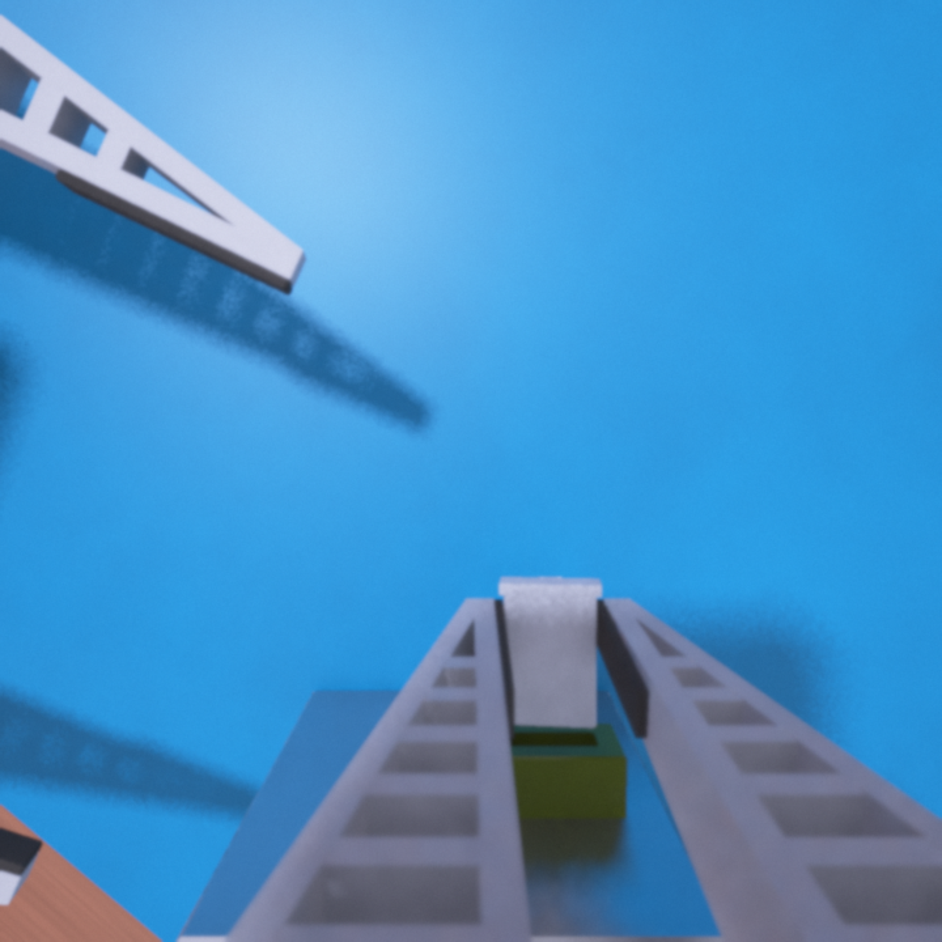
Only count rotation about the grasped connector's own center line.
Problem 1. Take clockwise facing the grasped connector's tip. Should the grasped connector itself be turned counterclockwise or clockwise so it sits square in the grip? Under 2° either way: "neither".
clockwise
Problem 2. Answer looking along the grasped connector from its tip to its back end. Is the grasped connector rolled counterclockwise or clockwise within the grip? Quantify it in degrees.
6° counterclockwise
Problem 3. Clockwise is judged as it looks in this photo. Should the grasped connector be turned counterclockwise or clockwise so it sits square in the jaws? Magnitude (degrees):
6° counterclockwise
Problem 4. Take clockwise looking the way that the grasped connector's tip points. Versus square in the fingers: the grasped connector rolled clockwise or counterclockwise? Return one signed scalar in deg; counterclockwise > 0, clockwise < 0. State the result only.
-6
